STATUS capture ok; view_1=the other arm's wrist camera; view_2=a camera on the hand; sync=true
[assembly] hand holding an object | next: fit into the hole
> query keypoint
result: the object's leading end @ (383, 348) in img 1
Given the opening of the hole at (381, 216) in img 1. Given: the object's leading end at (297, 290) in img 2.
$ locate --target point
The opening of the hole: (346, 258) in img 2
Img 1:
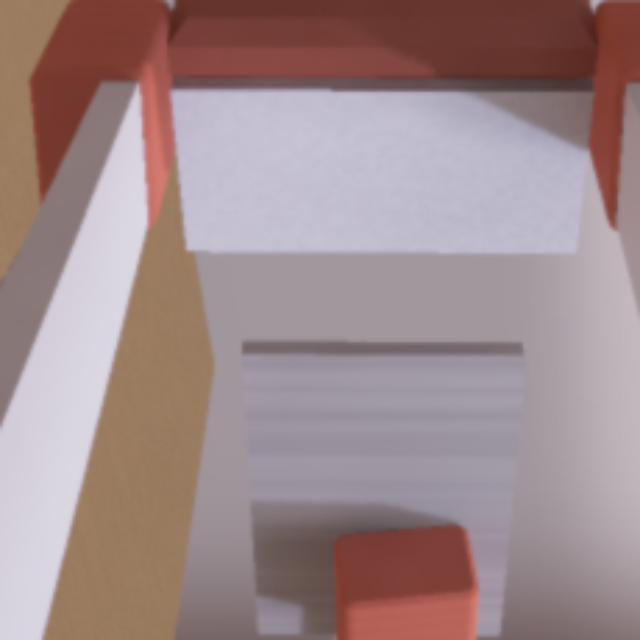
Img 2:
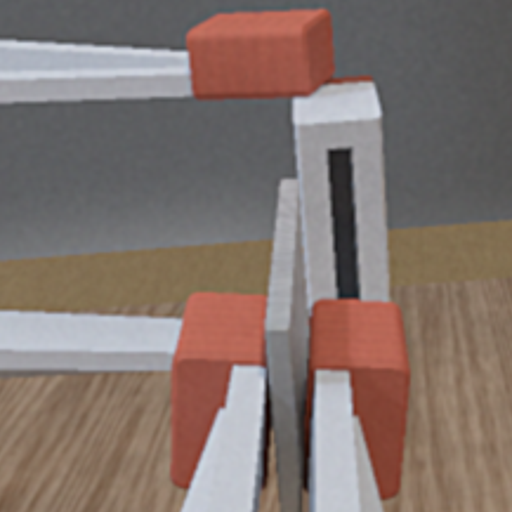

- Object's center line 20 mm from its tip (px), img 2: (293, 358)
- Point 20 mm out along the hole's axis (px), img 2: (352, 316)

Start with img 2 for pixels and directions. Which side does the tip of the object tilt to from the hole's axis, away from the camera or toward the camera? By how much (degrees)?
1 degree toward
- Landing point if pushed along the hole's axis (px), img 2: (297, 259)

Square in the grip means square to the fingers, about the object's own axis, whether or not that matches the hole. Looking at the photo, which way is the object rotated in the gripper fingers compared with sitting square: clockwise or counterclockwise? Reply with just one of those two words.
counterclockwise

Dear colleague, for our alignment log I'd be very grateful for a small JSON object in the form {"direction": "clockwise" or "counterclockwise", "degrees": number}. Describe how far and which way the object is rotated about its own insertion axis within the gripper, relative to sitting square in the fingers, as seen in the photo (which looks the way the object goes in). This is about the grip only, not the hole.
{"direction": "counterclockwise", "degrees": 6}
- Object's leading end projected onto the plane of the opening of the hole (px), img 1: (384, 262)
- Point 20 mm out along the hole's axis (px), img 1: (380, 363)

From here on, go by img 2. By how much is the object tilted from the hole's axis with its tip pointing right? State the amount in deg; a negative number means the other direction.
+1

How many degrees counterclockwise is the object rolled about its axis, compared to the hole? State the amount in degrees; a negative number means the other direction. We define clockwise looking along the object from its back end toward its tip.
-1

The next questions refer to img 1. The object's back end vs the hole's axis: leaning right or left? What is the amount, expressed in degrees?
0 degrees
